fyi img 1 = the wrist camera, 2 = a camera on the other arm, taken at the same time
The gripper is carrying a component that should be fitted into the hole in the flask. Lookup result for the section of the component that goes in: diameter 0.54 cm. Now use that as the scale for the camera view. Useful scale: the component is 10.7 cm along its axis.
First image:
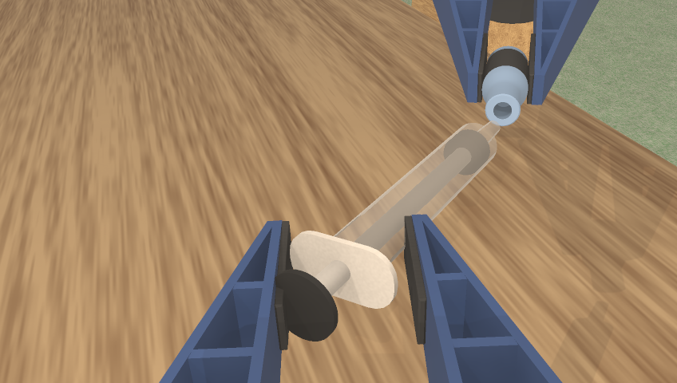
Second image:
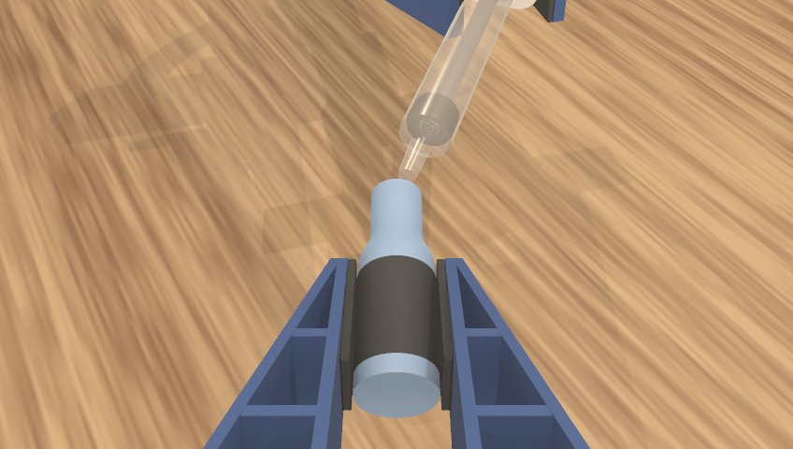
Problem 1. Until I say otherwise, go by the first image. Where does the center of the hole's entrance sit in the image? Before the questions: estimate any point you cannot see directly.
[502, 110]

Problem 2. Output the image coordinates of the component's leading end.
[493, 127]

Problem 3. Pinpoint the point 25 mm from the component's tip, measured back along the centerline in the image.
[462, 156]

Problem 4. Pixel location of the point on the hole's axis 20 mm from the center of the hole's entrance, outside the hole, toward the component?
[500, 133]

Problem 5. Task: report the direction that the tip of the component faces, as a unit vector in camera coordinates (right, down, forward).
[0.53, -0.41, 0.74]

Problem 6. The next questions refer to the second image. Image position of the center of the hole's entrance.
[396, 195]

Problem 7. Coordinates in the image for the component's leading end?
[406, 176]

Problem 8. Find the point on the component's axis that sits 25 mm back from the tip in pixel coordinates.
[436, 111]

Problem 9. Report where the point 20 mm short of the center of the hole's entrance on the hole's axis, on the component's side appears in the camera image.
[396, 136]

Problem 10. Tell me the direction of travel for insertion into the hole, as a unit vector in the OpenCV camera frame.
[0.00, 0.73, -0.68]

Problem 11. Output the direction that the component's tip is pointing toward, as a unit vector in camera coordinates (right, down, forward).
[-0.31, 0.69, -0.65]

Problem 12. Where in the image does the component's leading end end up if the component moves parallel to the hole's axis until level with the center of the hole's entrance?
[406, 203]

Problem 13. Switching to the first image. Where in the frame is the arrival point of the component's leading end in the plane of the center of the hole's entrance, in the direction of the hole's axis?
[494, 117]

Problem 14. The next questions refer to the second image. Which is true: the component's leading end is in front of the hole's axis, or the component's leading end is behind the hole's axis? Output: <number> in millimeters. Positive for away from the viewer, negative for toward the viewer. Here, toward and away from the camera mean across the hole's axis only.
2.5

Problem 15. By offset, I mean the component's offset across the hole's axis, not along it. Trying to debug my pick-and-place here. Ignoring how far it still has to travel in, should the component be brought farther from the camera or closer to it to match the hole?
Closer

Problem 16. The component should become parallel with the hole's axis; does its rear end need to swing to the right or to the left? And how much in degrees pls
18 degrees left

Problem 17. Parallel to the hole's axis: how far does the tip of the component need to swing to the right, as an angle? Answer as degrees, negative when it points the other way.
18

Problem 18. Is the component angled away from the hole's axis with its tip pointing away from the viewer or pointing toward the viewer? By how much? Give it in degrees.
1 degree toward
